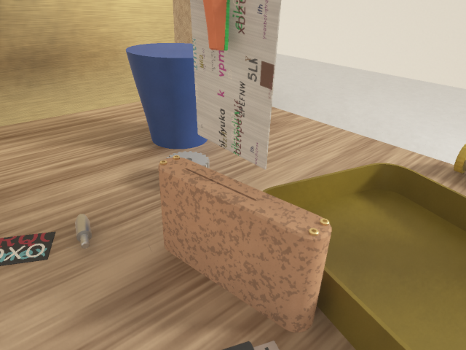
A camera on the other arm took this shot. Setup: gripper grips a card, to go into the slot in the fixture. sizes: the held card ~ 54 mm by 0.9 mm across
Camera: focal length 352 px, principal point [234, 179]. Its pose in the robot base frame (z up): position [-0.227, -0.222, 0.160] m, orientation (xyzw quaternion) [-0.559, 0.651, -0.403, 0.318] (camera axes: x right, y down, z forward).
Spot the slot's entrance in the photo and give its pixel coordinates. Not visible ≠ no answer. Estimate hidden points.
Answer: [218, 183]
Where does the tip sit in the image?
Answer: [229, 150]
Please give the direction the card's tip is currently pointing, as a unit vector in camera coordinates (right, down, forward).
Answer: [-0.02, 0.78, 0.63]
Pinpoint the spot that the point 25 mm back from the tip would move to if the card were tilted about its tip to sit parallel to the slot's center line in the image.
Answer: [231, 109]
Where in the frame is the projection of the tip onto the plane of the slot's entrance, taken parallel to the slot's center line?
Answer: [229, 170]
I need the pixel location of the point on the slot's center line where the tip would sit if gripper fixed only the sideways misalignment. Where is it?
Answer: [218, 162]
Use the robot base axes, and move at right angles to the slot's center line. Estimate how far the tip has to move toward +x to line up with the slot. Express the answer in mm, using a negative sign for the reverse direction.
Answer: -15.6
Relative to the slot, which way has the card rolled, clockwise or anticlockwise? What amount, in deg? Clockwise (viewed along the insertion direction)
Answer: 2 degrees clockwise
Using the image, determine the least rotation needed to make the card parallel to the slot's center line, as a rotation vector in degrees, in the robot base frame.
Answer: [3, 10, 0]
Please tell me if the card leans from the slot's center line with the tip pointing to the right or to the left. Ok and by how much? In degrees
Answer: 1 degree right
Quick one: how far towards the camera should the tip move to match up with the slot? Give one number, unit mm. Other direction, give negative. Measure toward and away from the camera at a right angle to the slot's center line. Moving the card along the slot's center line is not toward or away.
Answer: 16.9
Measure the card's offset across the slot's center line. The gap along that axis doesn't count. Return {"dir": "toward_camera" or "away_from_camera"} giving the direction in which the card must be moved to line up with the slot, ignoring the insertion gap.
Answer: {"dir": "toward_camera"}
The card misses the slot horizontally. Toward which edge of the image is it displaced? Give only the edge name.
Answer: right
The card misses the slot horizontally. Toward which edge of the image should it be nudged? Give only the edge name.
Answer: left
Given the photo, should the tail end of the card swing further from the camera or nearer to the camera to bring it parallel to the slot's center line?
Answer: Further
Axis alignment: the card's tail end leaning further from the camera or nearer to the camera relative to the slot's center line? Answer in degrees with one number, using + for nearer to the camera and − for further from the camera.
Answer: 10
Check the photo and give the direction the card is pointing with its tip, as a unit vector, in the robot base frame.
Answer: [0.18, -0.05, -0.98]
